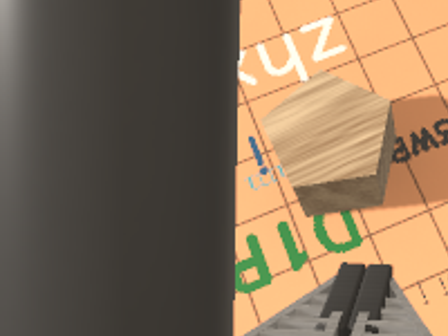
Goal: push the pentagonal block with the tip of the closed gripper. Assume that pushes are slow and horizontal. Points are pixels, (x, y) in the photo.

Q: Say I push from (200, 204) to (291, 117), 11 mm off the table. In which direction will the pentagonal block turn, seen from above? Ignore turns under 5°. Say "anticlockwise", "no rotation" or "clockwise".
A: clockwise
